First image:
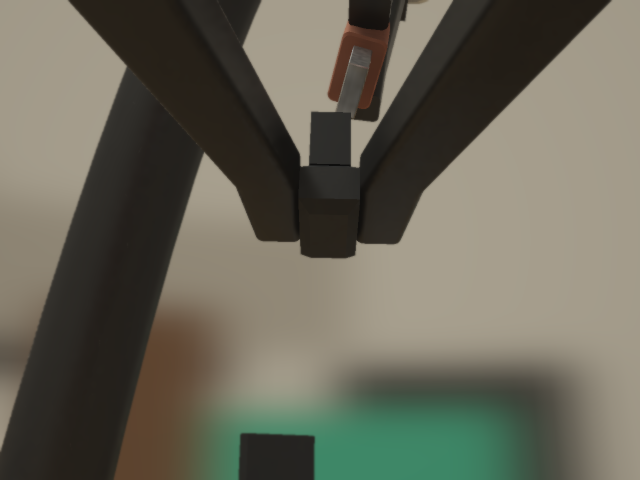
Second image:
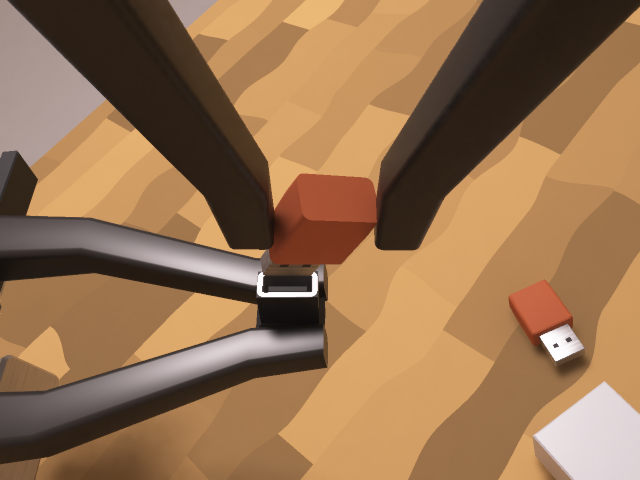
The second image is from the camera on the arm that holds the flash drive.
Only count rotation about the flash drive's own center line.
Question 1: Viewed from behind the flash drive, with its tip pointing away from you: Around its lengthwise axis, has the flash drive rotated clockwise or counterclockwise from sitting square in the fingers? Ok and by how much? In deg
counterclockwise, 10 deg

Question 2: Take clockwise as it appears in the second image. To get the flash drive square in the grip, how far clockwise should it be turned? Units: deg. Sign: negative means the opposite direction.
10
